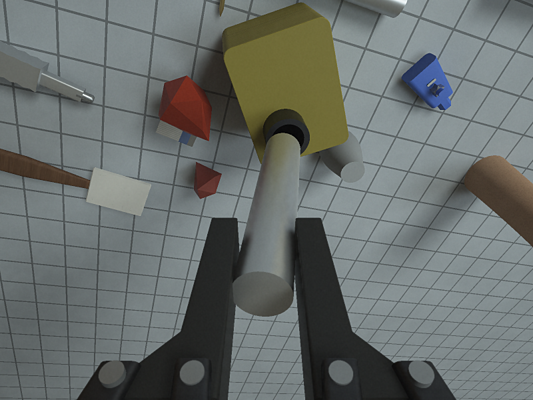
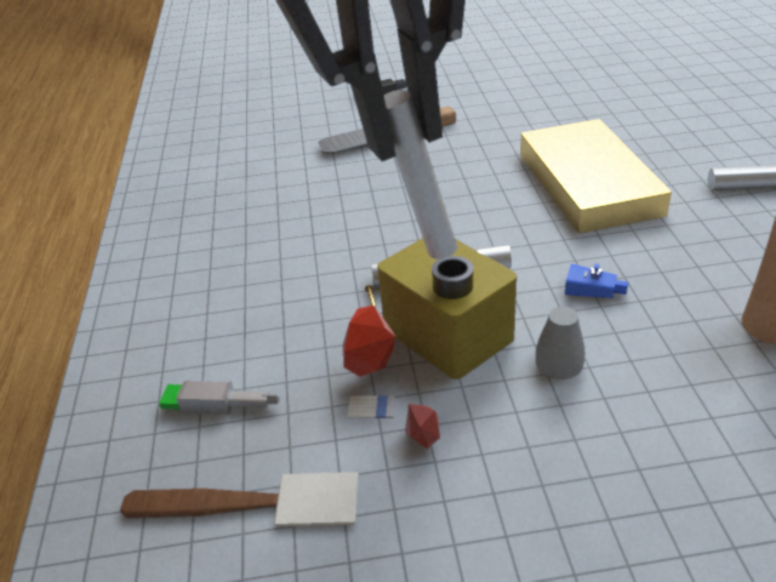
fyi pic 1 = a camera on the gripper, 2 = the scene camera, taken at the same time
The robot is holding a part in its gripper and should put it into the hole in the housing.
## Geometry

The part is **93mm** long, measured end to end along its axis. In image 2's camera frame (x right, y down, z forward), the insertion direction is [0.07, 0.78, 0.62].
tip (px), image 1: [283, 149]
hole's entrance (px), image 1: [287, 139]
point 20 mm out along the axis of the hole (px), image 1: [294, 158]
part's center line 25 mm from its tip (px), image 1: [279, 173]
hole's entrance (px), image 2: [452, 268]
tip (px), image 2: [442, 249]
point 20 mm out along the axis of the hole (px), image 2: [451, 238]
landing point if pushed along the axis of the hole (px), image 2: [443, 268]
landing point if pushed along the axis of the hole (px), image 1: [279, 136]
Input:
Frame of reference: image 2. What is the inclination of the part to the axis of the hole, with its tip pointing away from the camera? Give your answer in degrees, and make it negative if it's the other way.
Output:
2
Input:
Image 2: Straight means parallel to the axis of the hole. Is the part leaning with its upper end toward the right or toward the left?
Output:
Its upper end is leaning toward the left.
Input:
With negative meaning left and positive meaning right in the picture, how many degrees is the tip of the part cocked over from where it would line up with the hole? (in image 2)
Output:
13°
